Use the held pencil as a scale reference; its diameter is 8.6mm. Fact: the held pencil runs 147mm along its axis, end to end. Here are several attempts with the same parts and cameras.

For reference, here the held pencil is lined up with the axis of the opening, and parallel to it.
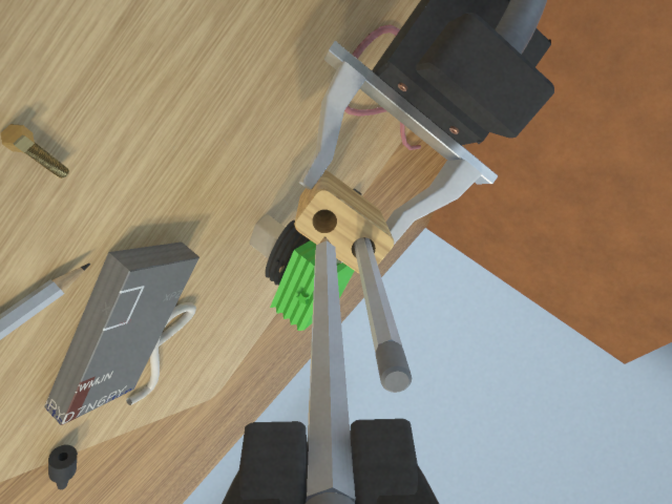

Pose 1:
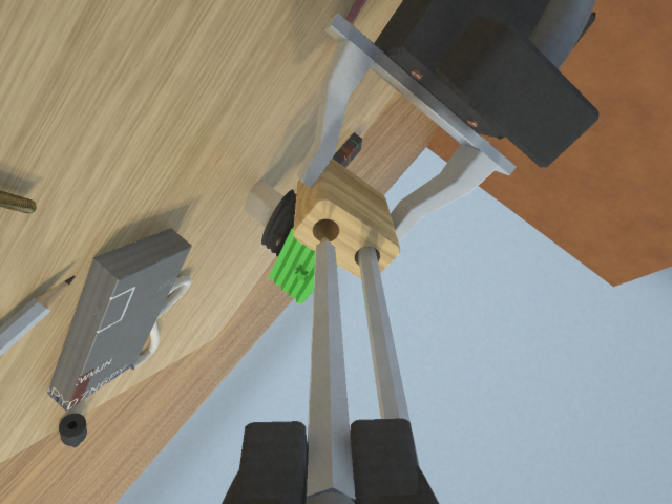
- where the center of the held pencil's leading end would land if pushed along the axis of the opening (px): (324, 230)
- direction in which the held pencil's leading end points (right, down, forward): [-0.03, -0.35, 0.94]

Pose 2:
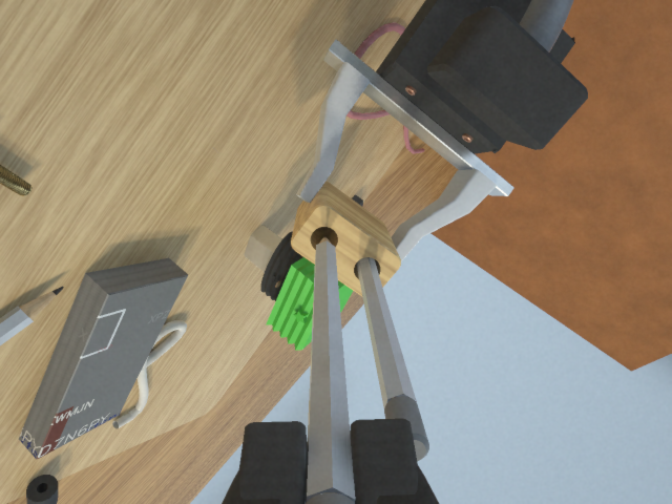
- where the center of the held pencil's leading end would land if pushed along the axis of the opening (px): (324, 236)
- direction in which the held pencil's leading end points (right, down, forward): [-0.03, -0.35, 0.94]

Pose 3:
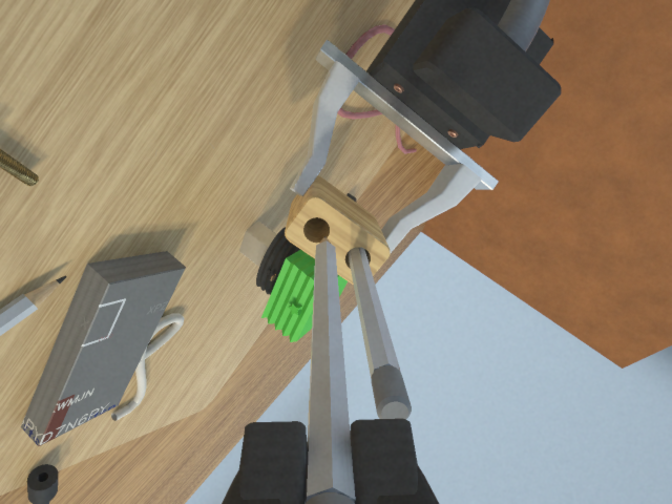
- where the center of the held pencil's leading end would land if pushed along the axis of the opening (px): (324, 229)
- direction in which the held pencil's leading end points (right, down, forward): [-0.03, -0.35, 0.94]

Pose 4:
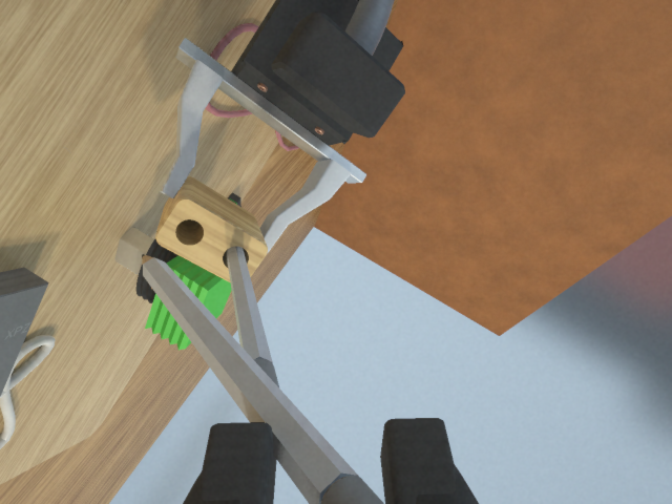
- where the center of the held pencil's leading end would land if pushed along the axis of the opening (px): (149, 236)
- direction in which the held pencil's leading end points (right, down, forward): [-0.57, -0.28, 0.77]

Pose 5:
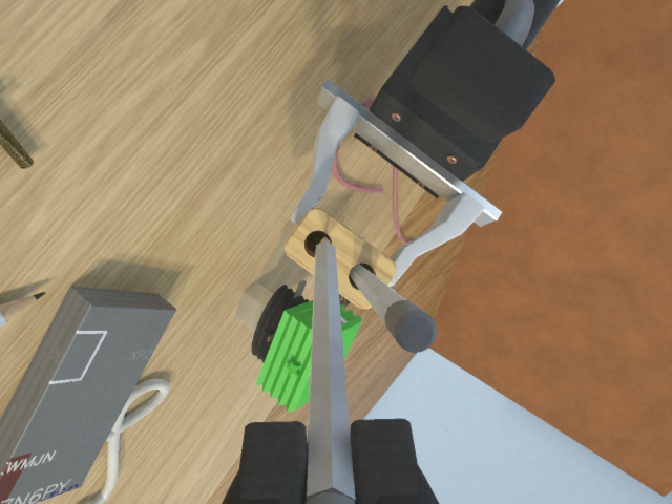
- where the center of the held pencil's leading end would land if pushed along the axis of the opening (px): (324, 237)
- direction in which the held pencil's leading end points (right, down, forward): [-0.03, -0.35, 0.94]

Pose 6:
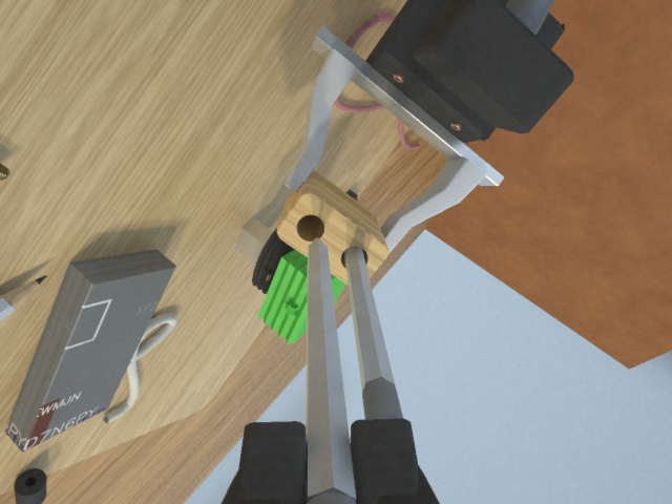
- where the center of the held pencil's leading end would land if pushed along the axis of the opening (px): (316, 237)
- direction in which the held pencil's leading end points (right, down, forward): [-0.06, -0.35, 0.94]

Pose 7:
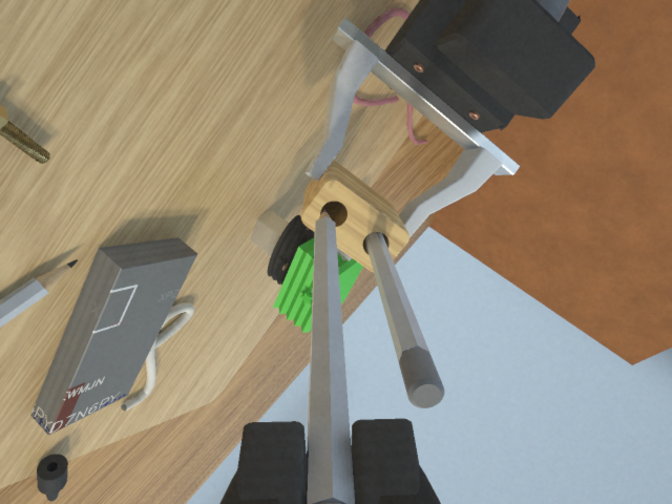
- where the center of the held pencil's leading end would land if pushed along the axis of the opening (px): (324, 206)
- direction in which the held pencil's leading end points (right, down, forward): [-0.03, -0.44, 0.90]
